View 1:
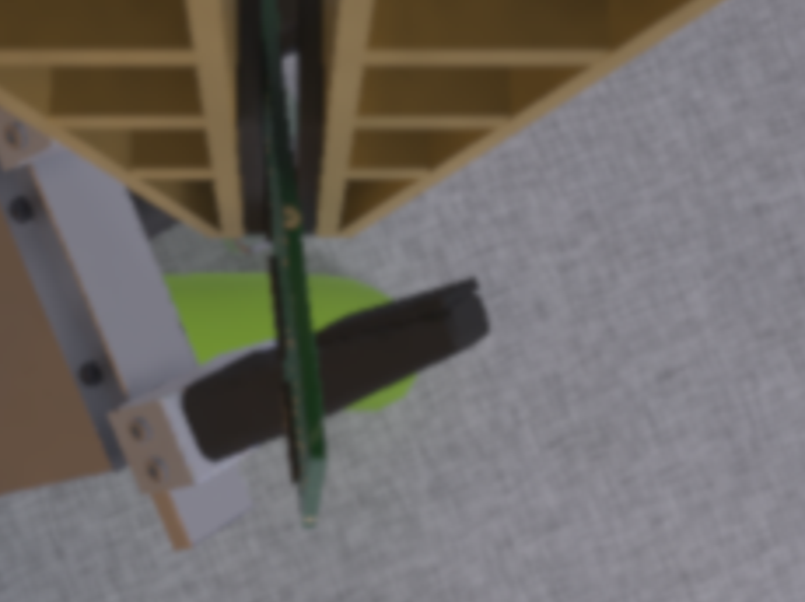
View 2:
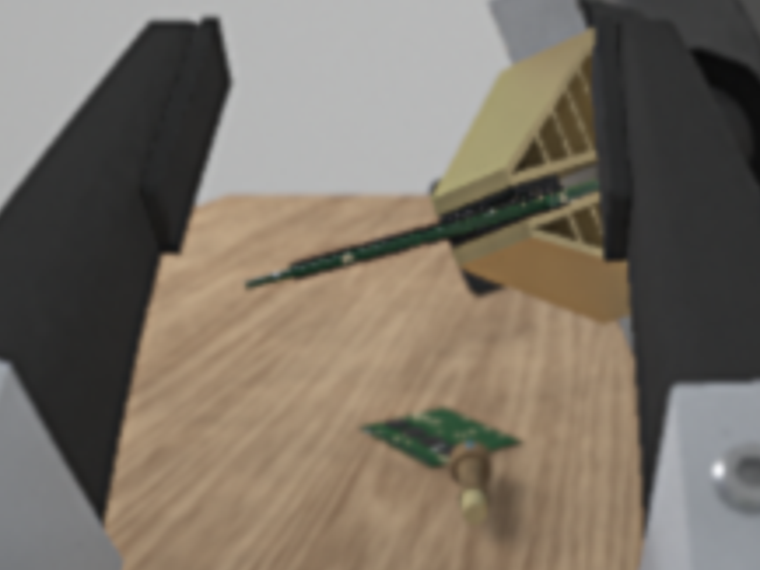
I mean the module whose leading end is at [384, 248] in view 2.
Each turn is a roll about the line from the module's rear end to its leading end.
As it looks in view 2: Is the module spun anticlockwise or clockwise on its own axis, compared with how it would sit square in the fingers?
clockwise
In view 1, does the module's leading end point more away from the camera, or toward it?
away
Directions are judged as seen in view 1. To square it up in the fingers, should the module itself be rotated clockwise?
yes
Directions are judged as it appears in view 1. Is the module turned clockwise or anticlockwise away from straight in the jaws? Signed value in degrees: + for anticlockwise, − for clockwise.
6
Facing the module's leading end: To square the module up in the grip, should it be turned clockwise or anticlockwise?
anticlockwise
